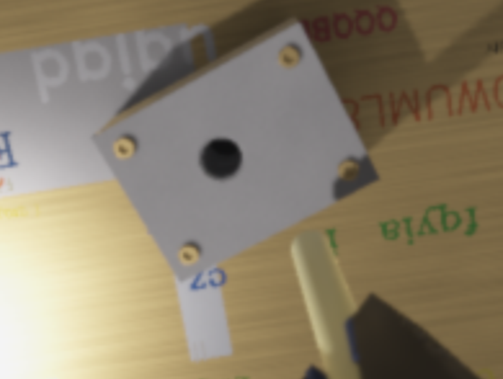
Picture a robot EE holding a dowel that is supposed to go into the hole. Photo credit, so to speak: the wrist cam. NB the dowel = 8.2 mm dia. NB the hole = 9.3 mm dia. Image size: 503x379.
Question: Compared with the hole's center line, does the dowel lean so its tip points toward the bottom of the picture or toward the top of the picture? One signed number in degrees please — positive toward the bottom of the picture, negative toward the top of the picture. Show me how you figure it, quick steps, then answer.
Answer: Tip at [310, 246]
50 mm back along its center line: [347, 351]
If it were straight, that would be at [328, 344]
The difference has a component of 7.6 px toward the bottom of the picture
At about 5.77 px/mm, that's 7.6 / 5.77 = 1.3 mm
Its rear end leans asin(1.3 / 50) = 1° that way, so its tip points toward the top of the picture
Answer: -1
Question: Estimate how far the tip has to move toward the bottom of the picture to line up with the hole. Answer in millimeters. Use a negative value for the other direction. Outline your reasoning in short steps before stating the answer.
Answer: Tip at [310, 246], hole at [221, 158]
Gap along the axis ≈ 14.0 mm
Pushed straight in, it lands at [306, 228]
Its miss has a component of 70.1 px toward the bottom of the picture
Scale that way ≈ 4.23 px/mm
Offset = 70.1 / 4.23 = 16.6 mm
Answer: -16.6
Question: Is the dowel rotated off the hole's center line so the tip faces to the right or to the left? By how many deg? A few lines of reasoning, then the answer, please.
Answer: Tip at [310, 246]
50 mm back along its center line: [347, 351]
If it were straight, that would be at [328, 344]
The difference has a component of 19.1 px to the right
At about 6.29 px/mm, that's 19.1 / 6.29 = 3.0 mm
Its rear end leans asin(3.0 / 50) = 3° that way, so its tip points to the left
Answer: left, 3°
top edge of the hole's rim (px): [221, 138]
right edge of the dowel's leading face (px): [324, 246]
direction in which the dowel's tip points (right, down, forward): [-0.07, -0.31, 0.95]
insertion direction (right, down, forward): [-0.01, -0.28, 0.96]
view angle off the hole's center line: 12°
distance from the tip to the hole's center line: 25.5 mm
